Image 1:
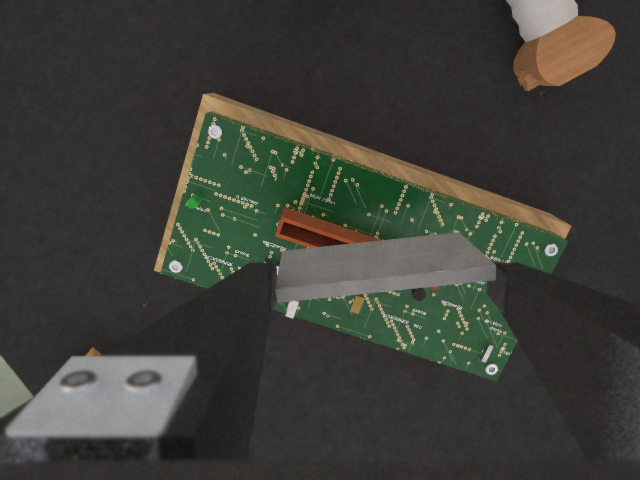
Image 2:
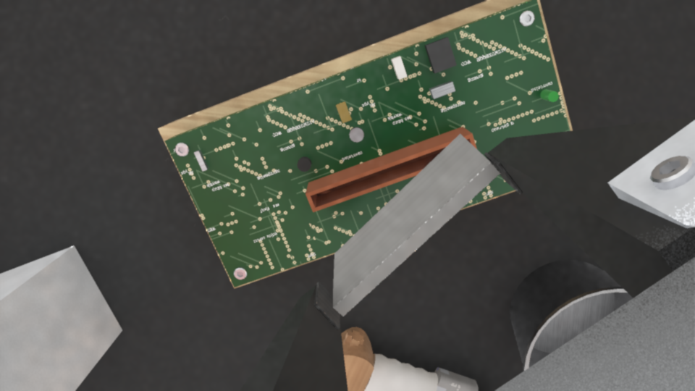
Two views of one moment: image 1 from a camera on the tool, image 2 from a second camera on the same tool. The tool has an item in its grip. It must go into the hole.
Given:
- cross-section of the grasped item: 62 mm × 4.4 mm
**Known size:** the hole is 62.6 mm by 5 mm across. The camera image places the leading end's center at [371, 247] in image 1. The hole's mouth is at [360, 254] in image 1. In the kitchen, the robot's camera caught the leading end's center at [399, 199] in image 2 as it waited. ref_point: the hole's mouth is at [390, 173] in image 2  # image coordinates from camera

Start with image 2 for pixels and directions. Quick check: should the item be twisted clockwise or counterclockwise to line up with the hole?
clockwise

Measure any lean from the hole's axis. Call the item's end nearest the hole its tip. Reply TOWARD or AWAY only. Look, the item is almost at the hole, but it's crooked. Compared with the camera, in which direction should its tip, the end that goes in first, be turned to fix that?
AWAY

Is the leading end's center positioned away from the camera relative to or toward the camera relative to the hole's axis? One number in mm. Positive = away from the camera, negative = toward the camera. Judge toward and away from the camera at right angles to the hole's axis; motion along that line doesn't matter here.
7

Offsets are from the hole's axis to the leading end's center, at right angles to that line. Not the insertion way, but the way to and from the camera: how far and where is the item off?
7 mm too far from the camera

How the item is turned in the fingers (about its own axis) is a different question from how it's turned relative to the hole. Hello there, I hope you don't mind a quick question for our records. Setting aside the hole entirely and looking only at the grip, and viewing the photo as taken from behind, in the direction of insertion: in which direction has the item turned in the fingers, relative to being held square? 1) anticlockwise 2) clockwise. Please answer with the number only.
1

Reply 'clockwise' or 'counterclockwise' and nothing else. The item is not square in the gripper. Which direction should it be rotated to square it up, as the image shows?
clockwise
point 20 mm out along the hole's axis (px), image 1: [365, 272]
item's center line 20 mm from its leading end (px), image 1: [377, 264]
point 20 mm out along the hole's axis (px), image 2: [395, 188]
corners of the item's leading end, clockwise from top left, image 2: [334, 253], [460, 133], [468, 142], [343, 260]
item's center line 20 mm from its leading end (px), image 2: [405, 219]
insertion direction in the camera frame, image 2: [0.00, -0.28, 0.96]
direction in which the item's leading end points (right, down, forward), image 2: [-0.01, -0.31, 0.95]
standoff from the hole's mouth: 12 mm
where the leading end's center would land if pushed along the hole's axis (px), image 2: [396, 190]
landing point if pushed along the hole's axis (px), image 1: [368, 238]

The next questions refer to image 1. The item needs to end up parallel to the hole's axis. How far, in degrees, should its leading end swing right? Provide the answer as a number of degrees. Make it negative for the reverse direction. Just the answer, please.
1.3
